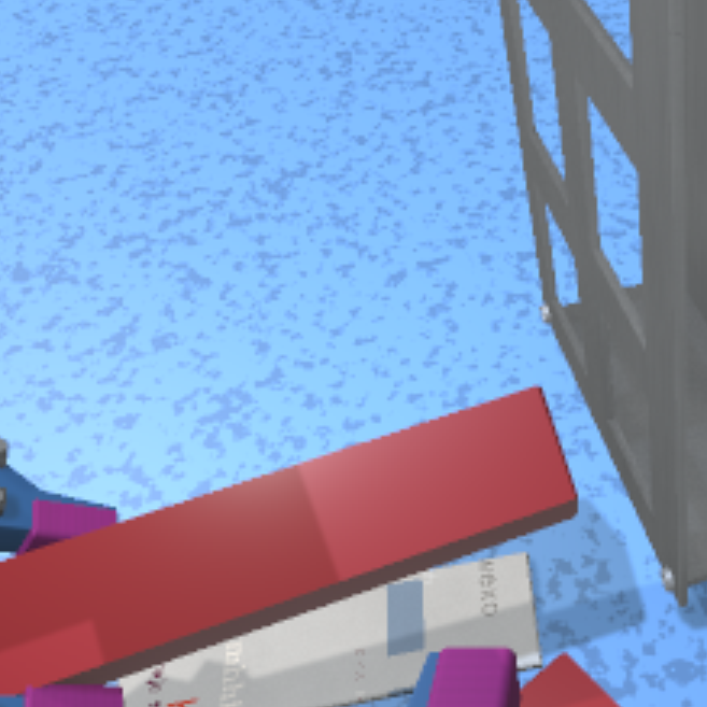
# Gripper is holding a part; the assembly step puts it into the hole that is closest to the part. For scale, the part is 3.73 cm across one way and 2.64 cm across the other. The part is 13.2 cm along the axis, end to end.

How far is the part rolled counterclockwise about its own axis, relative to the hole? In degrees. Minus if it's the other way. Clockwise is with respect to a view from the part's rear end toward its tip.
-28
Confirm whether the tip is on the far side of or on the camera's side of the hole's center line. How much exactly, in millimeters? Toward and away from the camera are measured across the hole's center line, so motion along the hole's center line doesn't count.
Unclear from this view: probably between 3.0 mm to the camera's side and 15.0 mm to the far side. I'd look again from closer, or from another side.
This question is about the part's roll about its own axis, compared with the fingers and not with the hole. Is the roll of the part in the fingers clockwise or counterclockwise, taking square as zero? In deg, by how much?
28 deg clockwise
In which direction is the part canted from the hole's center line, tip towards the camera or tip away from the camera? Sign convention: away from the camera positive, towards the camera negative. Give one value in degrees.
-4
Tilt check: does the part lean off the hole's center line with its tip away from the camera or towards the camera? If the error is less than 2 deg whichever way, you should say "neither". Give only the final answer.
towards
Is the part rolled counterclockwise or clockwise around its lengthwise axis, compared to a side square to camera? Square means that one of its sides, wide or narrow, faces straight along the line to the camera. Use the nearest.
counterclockwise
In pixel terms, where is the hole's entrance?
[625, 411]
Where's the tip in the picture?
[560, 454]
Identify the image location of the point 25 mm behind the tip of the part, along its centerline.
[457, 489]
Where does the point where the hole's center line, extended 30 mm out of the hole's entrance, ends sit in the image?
[504, 450]
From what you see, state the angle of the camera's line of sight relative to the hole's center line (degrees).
79
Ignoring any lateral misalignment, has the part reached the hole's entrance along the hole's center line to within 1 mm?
no
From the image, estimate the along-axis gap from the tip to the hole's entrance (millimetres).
17.8
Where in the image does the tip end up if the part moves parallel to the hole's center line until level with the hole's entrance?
[631, 431]
